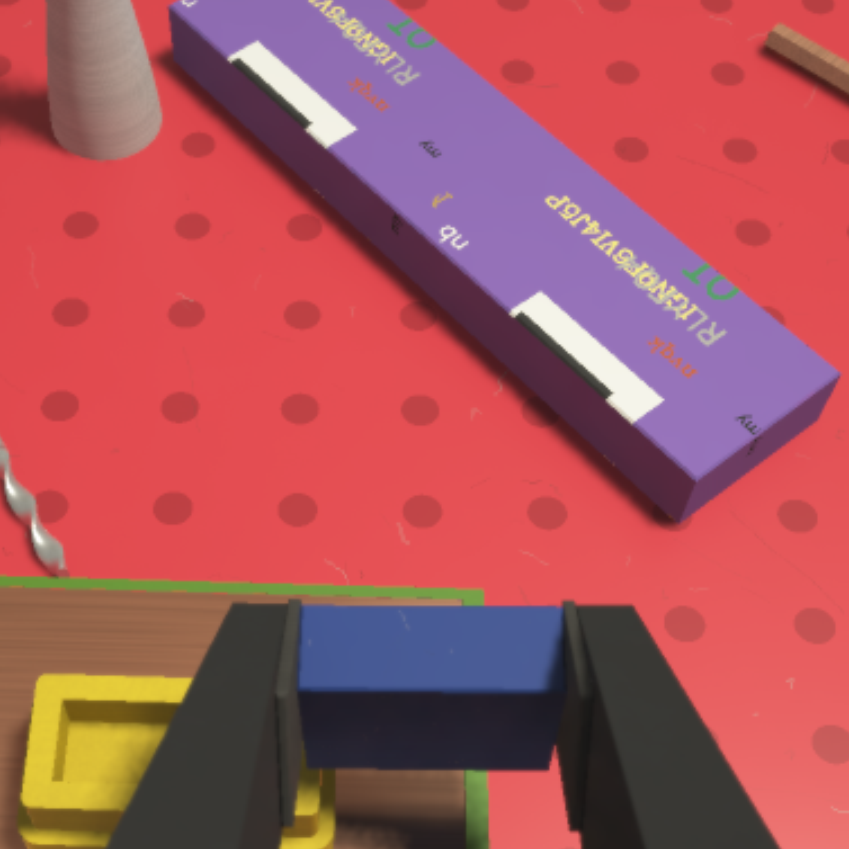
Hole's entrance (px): [174, 743]
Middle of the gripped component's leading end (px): [427, 731]
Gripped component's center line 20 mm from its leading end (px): [430, 656]
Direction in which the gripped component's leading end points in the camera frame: [0.05, 0.45, 0.89]
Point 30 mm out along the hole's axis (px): [151, 631]
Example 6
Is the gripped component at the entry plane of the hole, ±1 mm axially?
No
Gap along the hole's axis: 5.6 mm
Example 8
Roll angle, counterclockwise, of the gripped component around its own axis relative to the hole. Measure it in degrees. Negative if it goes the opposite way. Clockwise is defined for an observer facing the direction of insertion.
0
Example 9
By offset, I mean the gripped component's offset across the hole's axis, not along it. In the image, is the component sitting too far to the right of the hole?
Yes
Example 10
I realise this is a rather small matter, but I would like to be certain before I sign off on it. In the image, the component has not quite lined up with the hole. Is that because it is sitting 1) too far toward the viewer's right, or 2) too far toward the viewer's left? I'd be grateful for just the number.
1
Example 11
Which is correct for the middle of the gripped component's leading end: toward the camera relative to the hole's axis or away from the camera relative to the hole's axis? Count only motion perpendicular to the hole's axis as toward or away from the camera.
Toward
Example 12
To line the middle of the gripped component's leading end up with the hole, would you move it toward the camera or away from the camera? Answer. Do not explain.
Away
